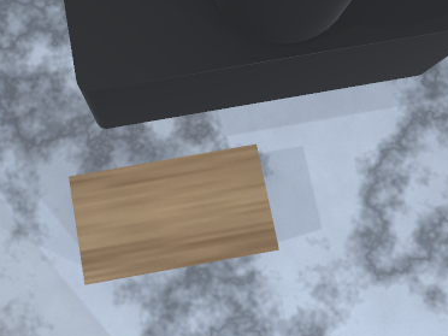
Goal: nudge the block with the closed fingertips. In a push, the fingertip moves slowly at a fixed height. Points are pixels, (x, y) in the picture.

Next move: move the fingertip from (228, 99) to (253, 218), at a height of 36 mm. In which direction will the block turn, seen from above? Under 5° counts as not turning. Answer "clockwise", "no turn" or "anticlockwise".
clockwise
